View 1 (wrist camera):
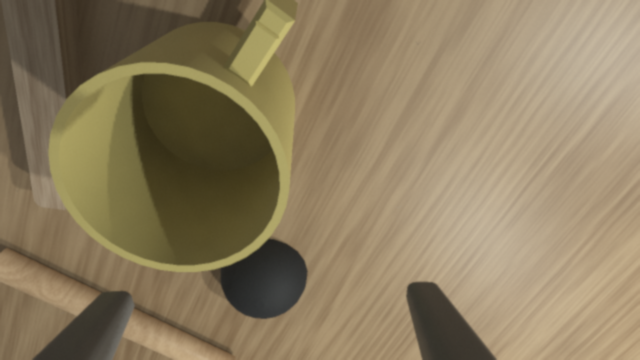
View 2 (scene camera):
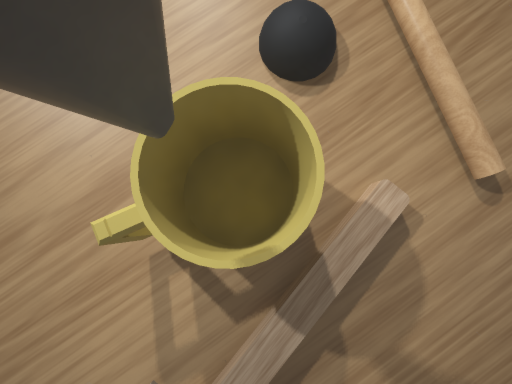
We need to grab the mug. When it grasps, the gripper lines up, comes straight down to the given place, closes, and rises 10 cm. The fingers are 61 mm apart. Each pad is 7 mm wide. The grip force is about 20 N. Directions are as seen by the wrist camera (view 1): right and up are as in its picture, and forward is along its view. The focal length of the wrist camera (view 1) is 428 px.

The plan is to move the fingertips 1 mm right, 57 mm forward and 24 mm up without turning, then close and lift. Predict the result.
The fingers miss it, and close on air.

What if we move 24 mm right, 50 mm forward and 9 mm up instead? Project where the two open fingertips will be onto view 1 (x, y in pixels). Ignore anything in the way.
(267, 232) and (447, 227)

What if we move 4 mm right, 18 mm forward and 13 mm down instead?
(176, 332) and (407, 324)

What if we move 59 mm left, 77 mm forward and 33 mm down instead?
(69, 328) and (221, 323)

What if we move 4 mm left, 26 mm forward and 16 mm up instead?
(158, 216) and (374, 210)
